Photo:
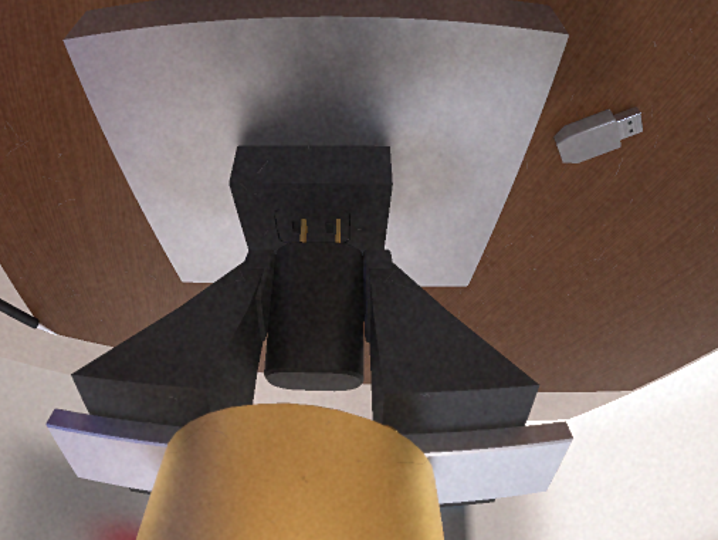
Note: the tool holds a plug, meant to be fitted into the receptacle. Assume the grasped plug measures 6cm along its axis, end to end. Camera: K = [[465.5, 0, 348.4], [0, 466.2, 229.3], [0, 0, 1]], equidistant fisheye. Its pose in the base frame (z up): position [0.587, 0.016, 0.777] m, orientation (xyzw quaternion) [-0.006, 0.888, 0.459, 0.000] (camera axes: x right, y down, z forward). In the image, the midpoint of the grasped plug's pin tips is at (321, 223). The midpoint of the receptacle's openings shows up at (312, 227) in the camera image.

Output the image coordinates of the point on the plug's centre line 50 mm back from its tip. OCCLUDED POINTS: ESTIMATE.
(315, 351)

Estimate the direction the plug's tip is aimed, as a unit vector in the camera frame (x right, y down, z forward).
[0.01, -0.82, 0.57]

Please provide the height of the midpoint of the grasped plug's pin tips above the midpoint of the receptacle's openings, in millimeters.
0.2 mm

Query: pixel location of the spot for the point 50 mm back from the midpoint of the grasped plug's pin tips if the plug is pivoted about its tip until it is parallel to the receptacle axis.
(315, 350)

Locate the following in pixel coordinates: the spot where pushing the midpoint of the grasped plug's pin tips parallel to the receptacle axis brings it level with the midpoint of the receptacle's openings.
(321, 222)

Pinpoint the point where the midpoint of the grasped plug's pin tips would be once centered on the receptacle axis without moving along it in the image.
(312, 227)

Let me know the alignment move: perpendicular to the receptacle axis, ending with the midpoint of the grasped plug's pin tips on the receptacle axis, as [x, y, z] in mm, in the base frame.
[3.4, 2.9, 0.0]

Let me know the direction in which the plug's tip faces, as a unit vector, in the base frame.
[-0.01, -0.01, -1.00]

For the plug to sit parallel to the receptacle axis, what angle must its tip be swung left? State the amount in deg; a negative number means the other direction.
0

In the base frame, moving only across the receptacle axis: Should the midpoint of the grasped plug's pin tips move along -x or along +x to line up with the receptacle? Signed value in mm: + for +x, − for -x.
3.4

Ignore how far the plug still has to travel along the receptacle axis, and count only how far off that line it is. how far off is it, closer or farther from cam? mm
closer, 3.2 mm

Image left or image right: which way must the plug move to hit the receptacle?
Image left
